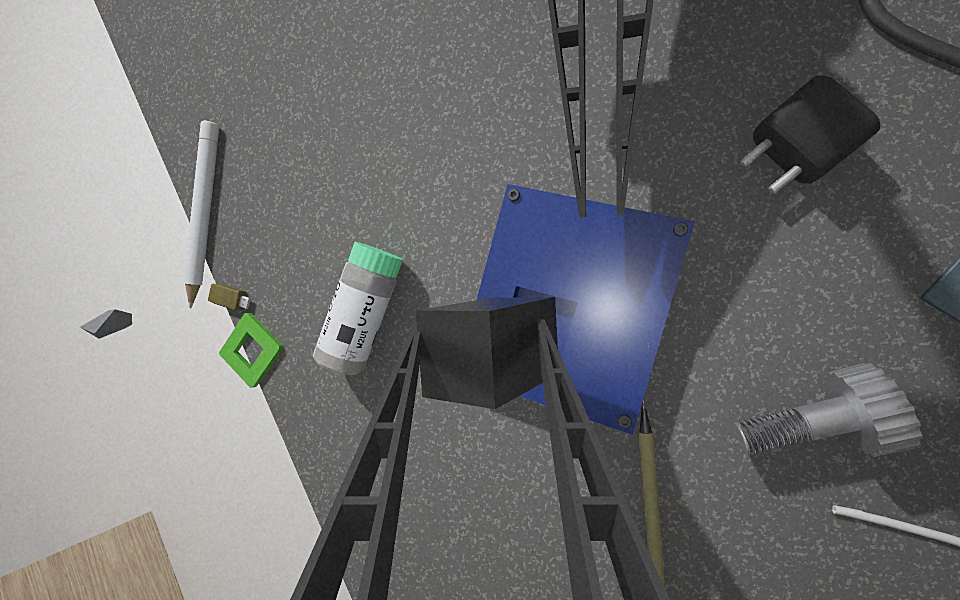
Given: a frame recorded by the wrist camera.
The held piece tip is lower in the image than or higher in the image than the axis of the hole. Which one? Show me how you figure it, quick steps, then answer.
Tip at (523, 334), hole at (537, 324)
Gap along the axis ≈ 43.6 mm
Pushed straight in, it lands at (538, 329)
Its miss has a component of 5.3 px down in the image
Scale that way ≈ 1.84 px/mm
Offset = 5.3 / 1.84 = 2.9 mm
=> lower
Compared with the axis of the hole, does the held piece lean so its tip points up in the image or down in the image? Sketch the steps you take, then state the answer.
Tip at (523, 334)
50 mm back along its center line: (453, 357)
If it were straight, that would be at (495, 342)
The difference has a component of 17.1 px down in the image
At about 2.9 px/mm, that's 17.1 / 2.9 = 5.9 mm
Its rear end leans asin(5.9 / 50) = 7° that way, so its tip points up in the image
=> up
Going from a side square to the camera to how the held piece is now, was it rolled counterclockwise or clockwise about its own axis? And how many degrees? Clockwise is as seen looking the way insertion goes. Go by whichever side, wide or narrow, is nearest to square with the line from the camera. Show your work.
Across its tip, its midline runs from (521, 297) to (525, 370)
Square to the camera, that would run from (511, 299) to (535, 369)
So it's rolled about 18° clockwise
=> 18 deg clockwise
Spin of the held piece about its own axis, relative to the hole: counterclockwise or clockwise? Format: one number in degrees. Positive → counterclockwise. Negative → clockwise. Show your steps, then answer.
Across its tip, its midline runs from (521, 297) to (525, 370)
Matched to the hole, that would run from (530, 298) to (516, 368)
So it's rolled about 16° counterclockwise
=> 16
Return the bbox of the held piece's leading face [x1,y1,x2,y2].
[490, 296, 559, 373]
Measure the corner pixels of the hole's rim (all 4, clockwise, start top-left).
(516, 285), (577, 302), (560, 364), (499, 345)
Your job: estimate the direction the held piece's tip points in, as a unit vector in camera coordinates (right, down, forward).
[0.57, -0.10, 0.81]
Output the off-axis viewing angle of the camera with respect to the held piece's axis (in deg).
31
